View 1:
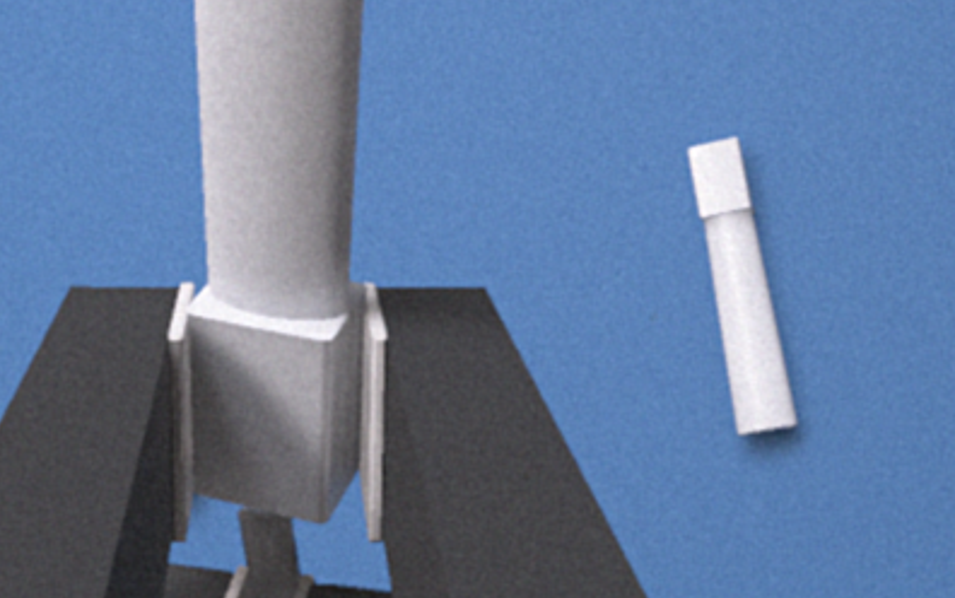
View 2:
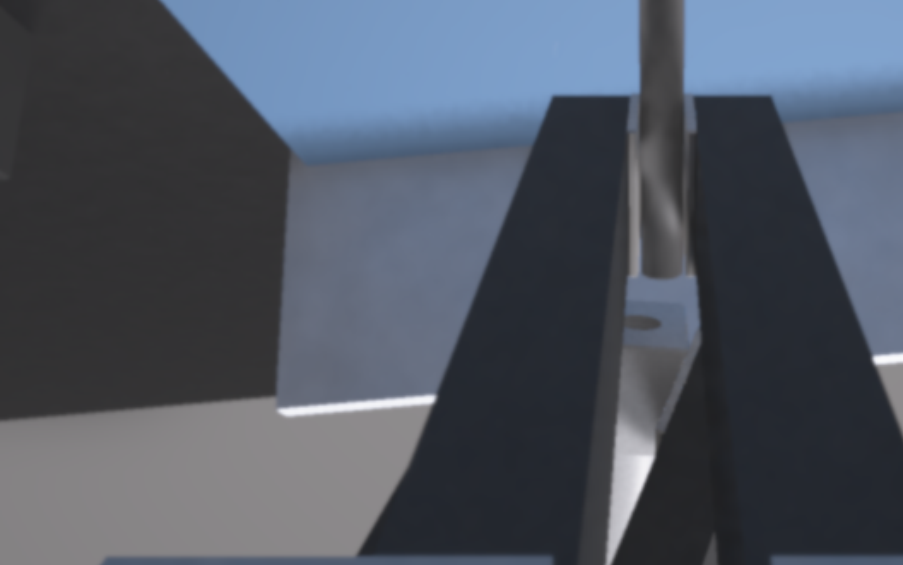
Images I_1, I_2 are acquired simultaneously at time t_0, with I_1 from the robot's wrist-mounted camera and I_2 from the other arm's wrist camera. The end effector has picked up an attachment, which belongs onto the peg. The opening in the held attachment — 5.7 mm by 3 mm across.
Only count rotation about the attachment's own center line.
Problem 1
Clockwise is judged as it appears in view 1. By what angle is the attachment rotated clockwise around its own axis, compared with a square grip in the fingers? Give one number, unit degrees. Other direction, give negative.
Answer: 21.3
